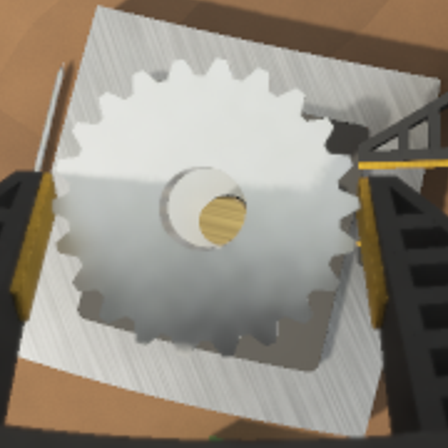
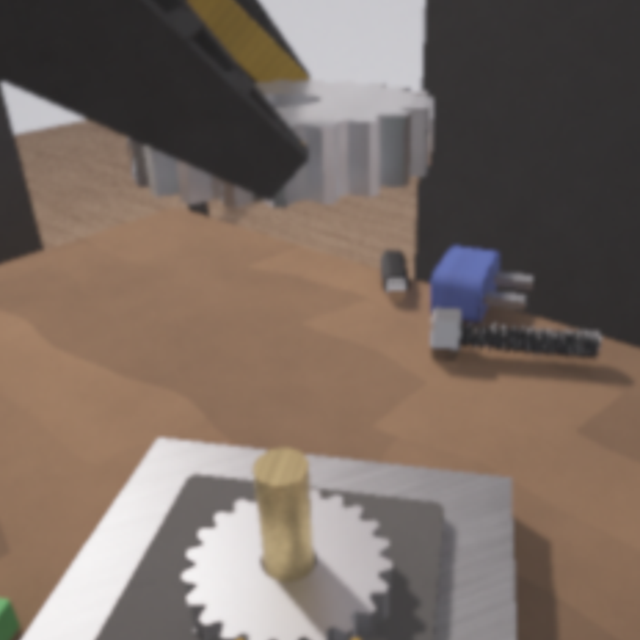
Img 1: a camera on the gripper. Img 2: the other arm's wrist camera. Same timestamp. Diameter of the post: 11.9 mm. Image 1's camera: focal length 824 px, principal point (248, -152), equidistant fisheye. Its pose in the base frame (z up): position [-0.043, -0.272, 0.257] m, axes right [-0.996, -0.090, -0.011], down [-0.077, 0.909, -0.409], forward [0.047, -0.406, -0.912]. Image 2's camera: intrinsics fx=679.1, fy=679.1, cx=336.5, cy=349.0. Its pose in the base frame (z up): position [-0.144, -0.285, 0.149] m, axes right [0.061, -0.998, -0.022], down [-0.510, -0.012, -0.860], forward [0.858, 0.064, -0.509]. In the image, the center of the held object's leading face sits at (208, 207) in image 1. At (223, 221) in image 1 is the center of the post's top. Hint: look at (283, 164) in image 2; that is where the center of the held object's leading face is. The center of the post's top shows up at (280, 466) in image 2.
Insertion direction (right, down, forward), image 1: [0.01, 0.41, 0.91]
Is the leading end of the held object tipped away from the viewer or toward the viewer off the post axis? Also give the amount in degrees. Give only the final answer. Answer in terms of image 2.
2° toward
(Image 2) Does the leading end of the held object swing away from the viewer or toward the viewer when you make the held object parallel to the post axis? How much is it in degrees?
2° away
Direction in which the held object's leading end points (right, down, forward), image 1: [0.05, 0.41, 0.91]
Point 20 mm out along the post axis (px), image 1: (219, 224)
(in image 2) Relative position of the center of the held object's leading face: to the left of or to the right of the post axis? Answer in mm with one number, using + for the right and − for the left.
+4.4
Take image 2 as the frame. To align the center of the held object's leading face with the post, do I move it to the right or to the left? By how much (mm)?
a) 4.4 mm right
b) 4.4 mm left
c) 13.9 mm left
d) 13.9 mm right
b
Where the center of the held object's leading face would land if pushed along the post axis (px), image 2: (301, 465)
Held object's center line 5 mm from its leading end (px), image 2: (281, 133)
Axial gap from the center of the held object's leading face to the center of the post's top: 63.2 mm
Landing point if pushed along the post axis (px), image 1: (223, 203)
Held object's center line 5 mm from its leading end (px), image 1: (205, 208)
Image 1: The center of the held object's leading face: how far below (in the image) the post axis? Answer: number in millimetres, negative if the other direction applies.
-4.4
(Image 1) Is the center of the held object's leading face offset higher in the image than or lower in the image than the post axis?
Higher
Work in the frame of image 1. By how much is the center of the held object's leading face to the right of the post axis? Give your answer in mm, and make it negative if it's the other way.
0.0
